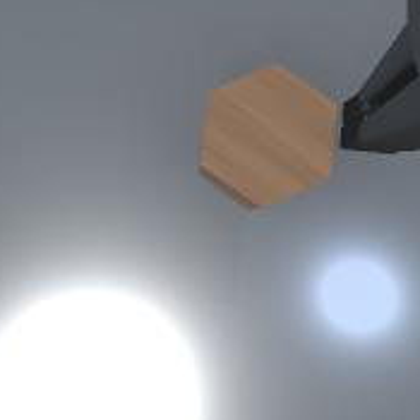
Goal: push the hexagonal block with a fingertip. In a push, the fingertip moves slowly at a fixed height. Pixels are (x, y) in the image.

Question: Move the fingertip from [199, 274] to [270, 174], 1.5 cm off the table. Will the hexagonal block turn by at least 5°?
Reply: Yes.
